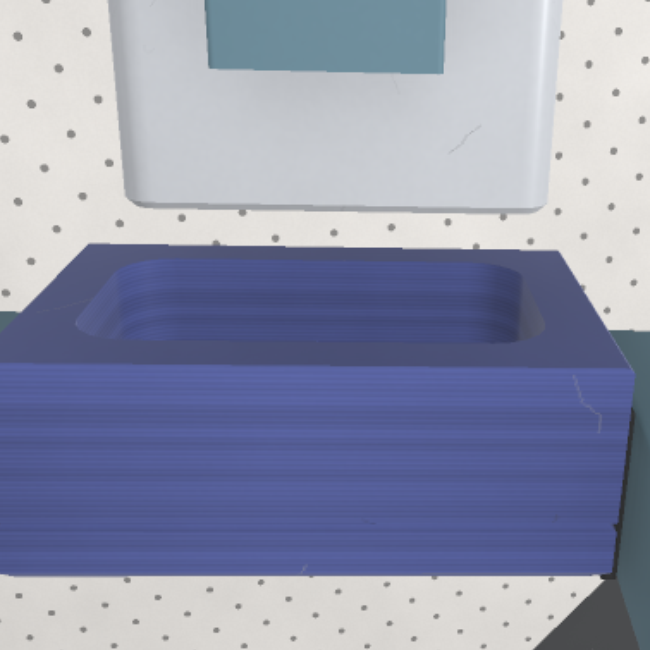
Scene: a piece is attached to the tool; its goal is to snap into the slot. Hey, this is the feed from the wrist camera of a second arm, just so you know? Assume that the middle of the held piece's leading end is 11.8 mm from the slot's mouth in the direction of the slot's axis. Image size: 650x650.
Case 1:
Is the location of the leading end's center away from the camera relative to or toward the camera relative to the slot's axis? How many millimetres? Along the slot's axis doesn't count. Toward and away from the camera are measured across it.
Away, 2 mm
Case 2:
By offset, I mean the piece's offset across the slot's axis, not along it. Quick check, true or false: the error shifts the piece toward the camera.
False
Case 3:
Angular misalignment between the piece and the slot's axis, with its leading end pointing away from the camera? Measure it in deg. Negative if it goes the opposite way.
0
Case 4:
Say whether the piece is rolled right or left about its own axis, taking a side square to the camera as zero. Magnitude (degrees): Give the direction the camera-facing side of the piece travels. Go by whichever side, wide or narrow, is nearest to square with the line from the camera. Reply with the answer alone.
Left, 2°
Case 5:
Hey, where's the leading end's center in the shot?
(341,188)
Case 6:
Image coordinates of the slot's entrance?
(317,296)
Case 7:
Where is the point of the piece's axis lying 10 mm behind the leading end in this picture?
(340,96)
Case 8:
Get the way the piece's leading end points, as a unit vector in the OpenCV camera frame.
[-0.03, 0.92, 0.38]
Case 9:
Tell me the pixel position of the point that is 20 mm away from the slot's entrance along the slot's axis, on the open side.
(315,116)
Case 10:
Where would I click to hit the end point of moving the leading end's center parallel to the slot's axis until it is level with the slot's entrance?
(341,290)
